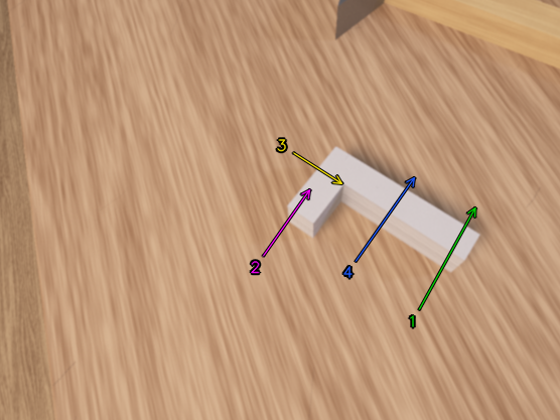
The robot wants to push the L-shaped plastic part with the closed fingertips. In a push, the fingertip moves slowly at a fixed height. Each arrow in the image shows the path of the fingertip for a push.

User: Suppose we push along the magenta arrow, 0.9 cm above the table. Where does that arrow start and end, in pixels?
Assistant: From (263, 255) to (309, 190)

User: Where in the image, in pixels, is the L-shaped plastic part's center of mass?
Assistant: (373, 207)

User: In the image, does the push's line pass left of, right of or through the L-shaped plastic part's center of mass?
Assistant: Left of it

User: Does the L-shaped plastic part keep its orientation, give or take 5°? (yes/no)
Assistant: no
